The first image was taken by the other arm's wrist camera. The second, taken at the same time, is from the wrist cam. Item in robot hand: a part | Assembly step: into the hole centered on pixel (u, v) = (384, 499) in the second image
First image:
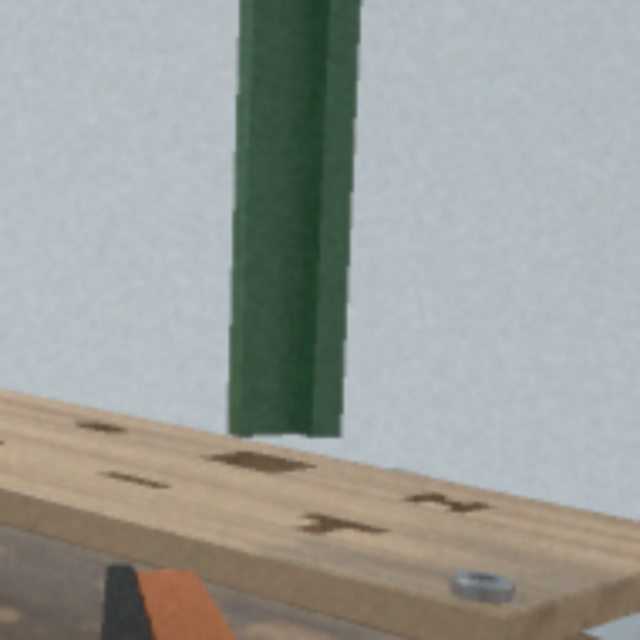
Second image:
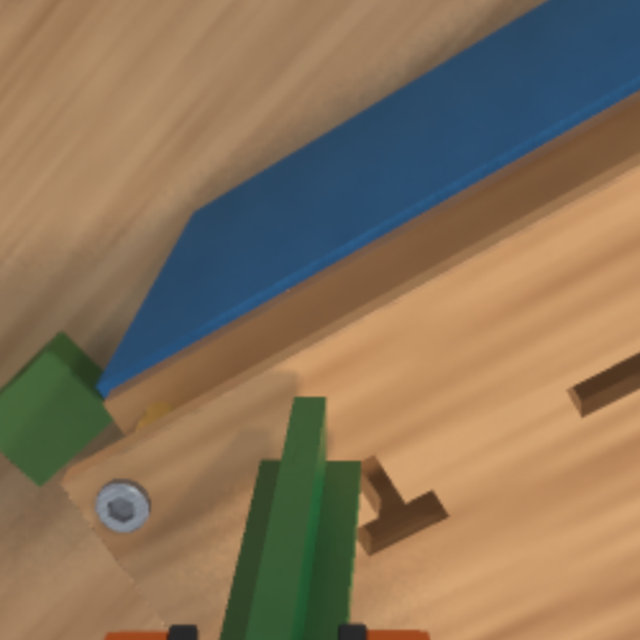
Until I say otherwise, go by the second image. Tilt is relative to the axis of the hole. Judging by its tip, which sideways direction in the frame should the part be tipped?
Right
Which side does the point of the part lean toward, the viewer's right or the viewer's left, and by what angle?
The viewer's left, 2°
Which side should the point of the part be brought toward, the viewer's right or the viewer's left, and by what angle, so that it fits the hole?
The viewer's right, 2°
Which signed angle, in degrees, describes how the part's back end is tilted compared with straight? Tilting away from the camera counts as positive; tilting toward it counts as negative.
-5°
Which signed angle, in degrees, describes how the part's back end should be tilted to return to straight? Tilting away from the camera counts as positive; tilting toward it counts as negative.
+5°
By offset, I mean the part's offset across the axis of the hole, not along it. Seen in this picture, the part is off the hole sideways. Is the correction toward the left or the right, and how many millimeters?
Toward the right, 9 mm
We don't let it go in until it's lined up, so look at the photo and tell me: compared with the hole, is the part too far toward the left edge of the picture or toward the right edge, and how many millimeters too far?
Toward the left edge, 9 mm
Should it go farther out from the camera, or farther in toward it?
Farther out from the camera, 10 mm.
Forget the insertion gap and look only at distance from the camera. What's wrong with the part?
Too close to the camera.
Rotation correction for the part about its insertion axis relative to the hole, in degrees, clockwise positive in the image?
-31
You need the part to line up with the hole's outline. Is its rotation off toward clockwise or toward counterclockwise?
It's off toward clockwise.
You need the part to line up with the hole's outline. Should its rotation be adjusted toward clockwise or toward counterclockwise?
It should be adjusted toward counterclockwise.
